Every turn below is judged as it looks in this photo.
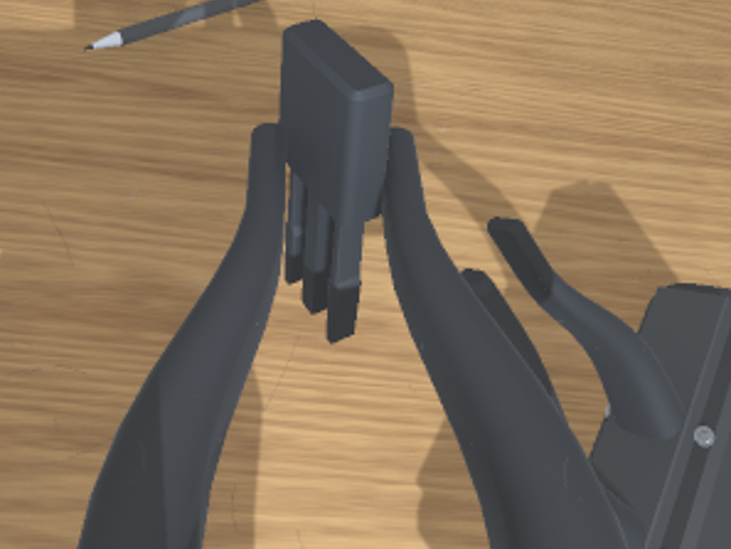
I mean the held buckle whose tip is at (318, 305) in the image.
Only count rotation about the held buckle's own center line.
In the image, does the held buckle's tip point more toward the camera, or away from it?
Away
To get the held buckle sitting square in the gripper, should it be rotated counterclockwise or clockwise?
Clockwise
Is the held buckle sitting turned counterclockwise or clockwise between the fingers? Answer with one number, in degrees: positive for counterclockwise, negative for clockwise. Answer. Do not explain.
31
